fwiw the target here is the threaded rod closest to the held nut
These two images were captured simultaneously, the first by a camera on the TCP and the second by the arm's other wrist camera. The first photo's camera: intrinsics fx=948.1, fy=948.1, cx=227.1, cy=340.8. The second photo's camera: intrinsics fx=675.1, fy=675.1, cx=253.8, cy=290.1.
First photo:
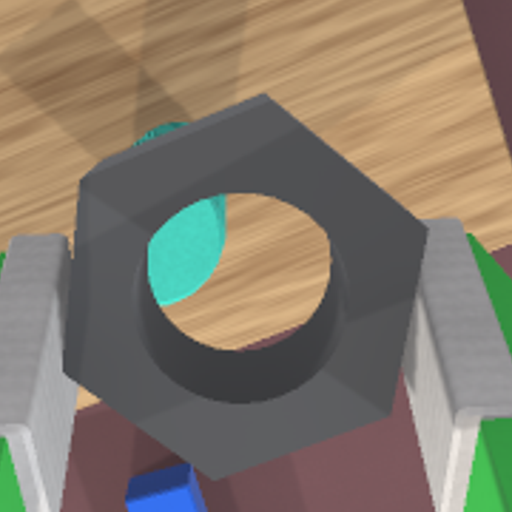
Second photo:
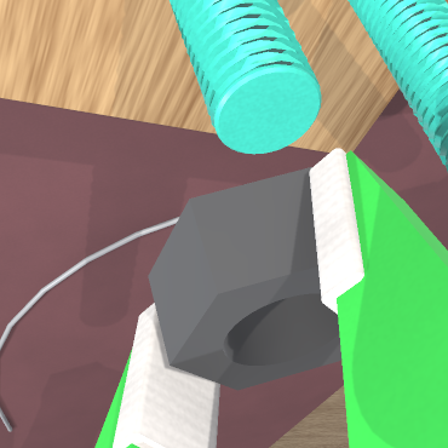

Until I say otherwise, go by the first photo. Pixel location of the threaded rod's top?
(150, 236)
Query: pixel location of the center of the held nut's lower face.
(238, 263)
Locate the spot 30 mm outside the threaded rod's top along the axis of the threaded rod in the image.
(126, 291)
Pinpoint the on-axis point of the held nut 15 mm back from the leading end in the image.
(240, 296)
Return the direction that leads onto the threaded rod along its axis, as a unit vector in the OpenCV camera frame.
[0.00, -0.29, 0.96]
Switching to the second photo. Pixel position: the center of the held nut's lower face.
(256, 245)
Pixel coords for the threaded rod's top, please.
(269, 115)
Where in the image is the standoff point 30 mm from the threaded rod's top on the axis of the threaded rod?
(327, 251)
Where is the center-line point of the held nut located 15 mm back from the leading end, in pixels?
(283, 321)
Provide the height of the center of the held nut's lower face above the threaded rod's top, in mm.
20.2 mm
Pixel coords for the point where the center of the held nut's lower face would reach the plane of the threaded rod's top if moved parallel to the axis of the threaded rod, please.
(226, 158)
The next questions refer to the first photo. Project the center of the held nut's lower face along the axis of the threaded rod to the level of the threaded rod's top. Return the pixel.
(237, 230)
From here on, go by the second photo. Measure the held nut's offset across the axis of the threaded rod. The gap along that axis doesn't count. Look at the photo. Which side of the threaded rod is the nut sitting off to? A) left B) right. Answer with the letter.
A
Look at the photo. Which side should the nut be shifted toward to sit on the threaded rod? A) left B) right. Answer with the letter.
B
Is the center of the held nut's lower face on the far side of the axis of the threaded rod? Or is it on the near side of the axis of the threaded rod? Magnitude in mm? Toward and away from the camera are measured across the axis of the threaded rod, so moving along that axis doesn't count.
far side, 5.9 mm
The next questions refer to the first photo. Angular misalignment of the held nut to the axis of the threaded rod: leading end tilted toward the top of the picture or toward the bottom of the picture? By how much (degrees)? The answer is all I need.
0°
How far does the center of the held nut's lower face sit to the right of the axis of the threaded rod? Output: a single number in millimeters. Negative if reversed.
11.4
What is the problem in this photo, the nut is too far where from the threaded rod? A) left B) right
B
